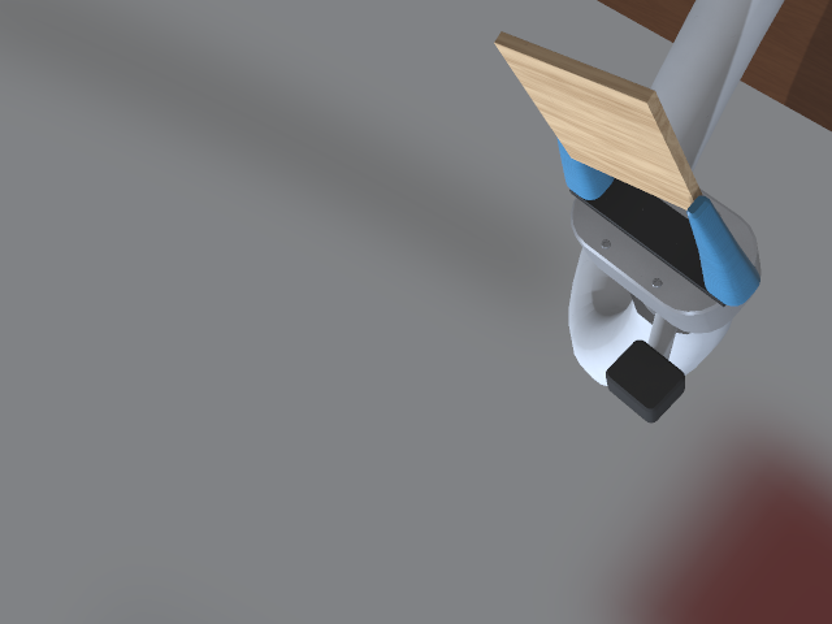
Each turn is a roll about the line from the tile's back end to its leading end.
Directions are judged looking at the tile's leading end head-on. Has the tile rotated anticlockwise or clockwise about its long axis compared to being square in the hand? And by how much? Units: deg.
anticlockwise, 9°
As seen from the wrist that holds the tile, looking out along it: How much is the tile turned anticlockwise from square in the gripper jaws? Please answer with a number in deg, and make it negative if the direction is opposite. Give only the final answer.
-9
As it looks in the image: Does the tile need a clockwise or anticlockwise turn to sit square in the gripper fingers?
clockwise
